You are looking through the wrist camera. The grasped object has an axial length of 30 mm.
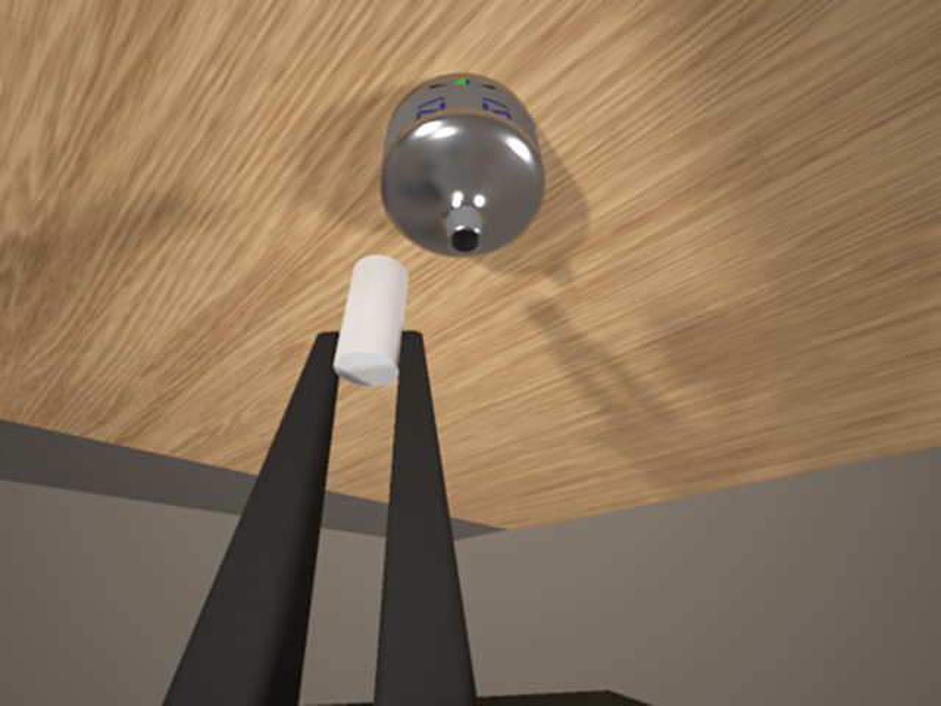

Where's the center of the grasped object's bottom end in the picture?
x=381, y=274
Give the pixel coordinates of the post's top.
x=465, y=241
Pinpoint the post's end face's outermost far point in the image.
x=463, y=254
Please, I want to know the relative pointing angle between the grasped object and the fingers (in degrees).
2 deg
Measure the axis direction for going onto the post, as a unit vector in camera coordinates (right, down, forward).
[-0.04, -0.84, 0.55]
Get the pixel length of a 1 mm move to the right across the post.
3.5
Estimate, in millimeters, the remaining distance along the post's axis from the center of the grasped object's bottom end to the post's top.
12 mm
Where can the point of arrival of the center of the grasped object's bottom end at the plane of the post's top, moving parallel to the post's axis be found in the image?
x=384, y=242
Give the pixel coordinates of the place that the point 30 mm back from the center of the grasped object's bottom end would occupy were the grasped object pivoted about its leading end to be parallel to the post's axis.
x=371, y=371
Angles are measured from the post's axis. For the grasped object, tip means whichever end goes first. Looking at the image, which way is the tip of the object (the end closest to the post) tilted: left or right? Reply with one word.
right
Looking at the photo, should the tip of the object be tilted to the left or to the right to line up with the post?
To the left.
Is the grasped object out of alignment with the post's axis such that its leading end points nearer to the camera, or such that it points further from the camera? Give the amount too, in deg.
Further, 1 deg
